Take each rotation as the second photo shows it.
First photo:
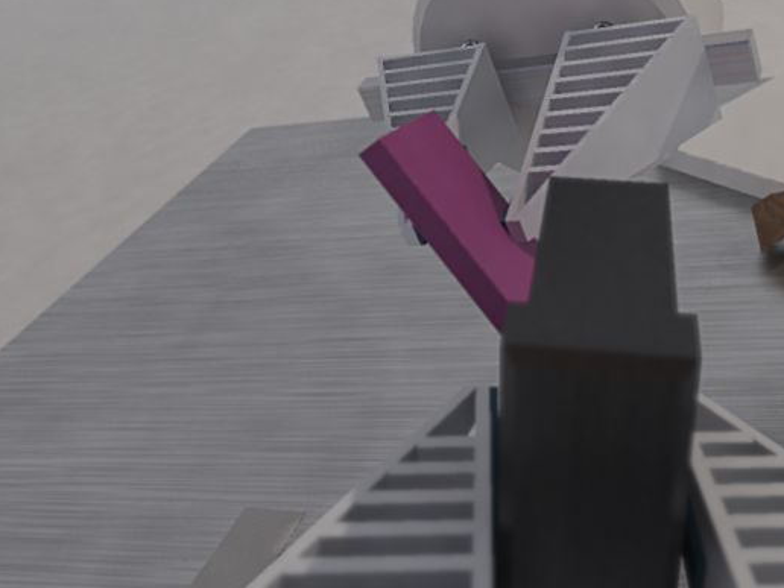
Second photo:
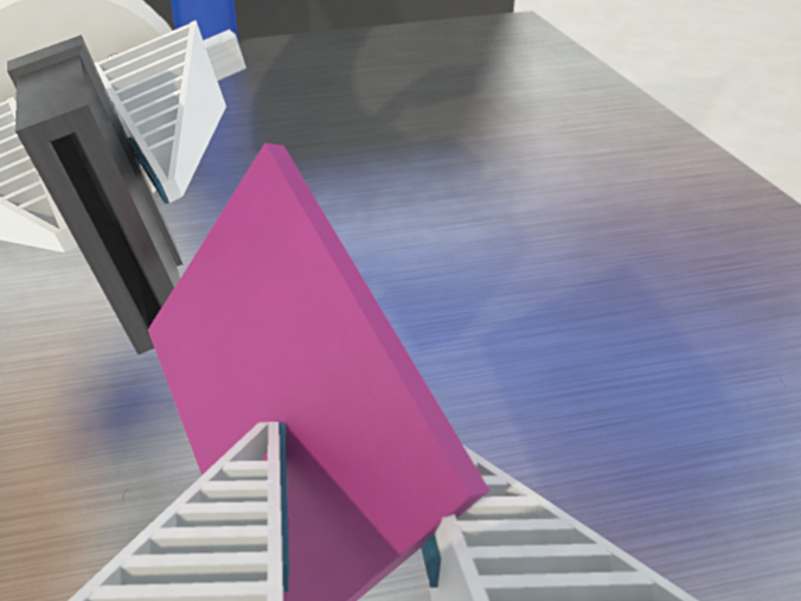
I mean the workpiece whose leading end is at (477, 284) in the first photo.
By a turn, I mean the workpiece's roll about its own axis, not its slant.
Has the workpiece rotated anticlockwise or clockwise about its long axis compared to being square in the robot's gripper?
Clockwise
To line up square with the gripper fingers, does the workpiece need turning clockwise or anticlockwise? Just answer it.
Anticlockwise
